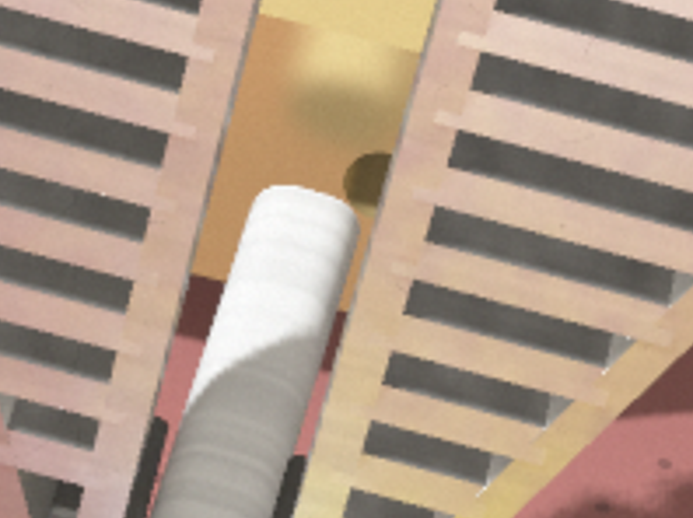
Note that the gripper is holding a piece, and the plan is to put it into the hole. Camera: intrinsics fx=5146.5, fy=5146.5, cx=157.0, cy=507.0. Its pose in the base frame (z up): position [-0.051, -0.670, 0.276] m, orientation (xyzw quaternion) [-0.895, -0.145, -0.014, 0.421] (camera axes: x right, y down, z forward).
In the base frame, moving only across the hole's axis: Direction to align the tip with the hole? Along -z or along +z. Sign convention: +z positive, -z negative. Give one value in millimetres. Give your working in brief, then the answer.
Move right ≈ 6.7 mm, along [1.00, 0.05, -0.07]
Move to the far side ≈ 0.1 mm, along [-0.07, 0.00, -1.00]
z: 6.7 × -0.07 + 0.1 × -1.0 = -0.6 mm
Final answer: -0.6

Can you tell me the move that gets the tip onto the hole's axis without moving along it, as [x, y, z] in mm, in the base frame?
[6.7, 0.3, -0.5]

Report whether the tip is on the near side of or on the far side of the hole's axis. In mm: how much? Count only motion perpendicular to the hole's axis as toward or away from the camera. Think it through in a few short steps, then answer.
Tip at (305, 222), hole at (400, 191)
Gap along the axis ≈ 8.1 mm
Pushed straight in, it lands at (323, 166)
Its miss has a component of 1.0 px to the near side
Scale that way ≈ 9.74 px/mm
Offset = 1.0 / 9.74 = 0.1 mm
Final answer: Near side, 0.1 mm

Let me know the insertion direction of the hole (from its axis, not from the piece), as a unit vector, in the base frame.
[-0.05, 1.00, 0.00]
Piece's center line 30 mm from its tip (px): (235, 444)
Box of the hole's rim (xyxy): [343, 153, 456, 229]
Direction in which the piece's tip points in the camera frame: [0.20, -0.61, 0.76]
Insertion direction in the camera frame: [0.20, -0.61, 0.76]
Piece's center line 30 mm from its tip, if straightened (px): (235, 444)
